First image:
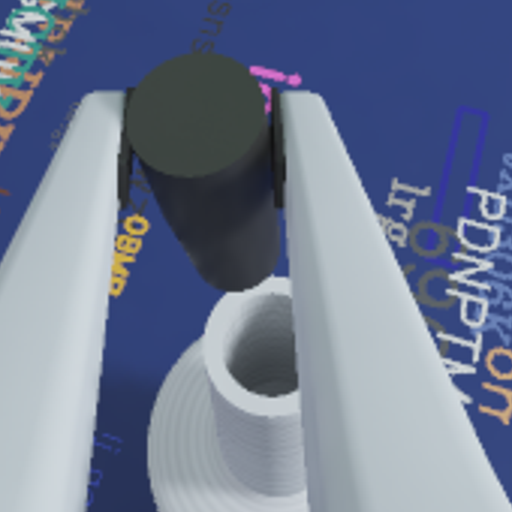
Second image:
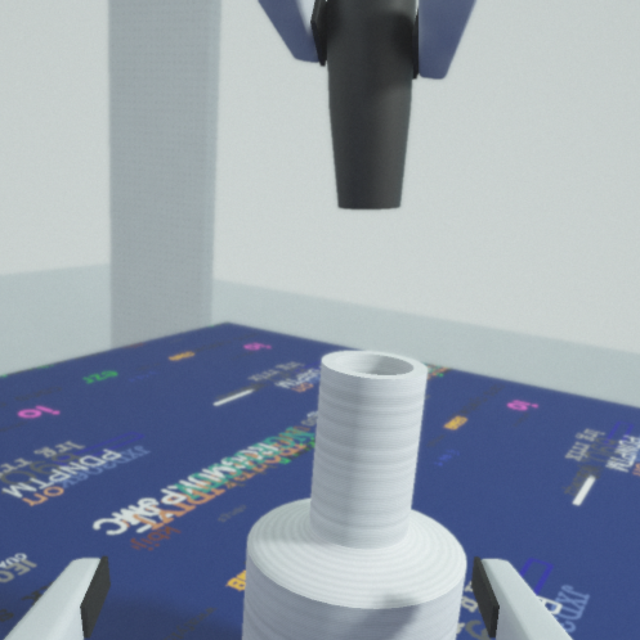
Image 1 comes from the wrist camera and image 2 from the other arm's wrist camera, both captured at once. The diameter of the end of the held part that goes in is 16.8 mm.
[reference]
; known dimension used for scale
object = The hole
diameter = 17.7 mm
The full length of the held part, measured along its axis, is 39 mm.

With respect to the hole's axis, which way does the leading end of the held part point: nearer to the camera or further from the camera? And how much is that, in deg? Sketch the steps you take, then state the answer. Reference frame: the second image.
Leading end at [369, 207]
30 mm back along its center line: [370, 52]
If it were straight, that would be at [383, 53]
The difference has a component of 0.7 px nearer to the camera
At about 0.71 px/mm, that's 0.7 / 0.71 = 1.0 mm
Its upper end leans asin(1.0 / 30) = 2° that way, so its leading end points further from the camera
=> 2° further
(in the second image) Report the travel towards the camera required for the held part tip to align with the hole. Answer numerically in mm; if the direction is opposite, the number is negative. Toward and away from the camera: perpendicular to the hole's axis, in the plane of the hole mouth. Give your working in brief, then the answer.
The second image: leading end at [369, 207], hole at [374, 364]
The first image: leading end at [236, 248], hole at [272, 343]
Let g be the gap along the axis, d the offset away from the second image's camera, and s the offset to the right in the second image
s ≈ -4.4 mm
In the second image it looks 33.0 mm out along the axis: 0.97 g + 0.26 d = 33.0
In the first image it looks 13.3 mm out along the axis: 0.39 g + 0.92 d + 0.06 s = 13.3
Solving: g = 33.9 mm, d = 0.4 mm
=> 0.4
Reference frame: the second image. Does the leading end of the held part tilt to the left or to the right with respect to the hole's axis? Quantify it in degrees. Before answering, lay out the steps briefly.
Leading end at [369, 207]
30 mm back along its center line: [370, 52]
If it were straight, that would be at [383, 53]
The difference has a component of 12.9 px to the left
At about 5.02 px/mm, that's 12.9 / 5.02 = 2.6 mm
Its upper end leans asin(2.6 / 30) = 5° that way, so its leading end points to the right
=> 5° right
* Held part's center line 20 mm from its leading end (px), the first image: [217, 184]
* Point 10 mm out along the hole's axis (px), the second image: [378, 320]
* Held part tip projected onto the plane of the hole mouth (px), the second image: [354, 361]
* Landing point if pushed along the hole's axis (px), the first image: [246, 344]
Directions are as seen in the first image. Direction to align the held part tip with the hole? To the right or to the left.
Right
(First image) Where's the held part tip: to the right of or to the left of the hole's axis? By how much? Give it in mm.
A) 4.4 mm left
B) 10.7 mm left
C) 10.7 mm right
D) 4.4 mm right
A
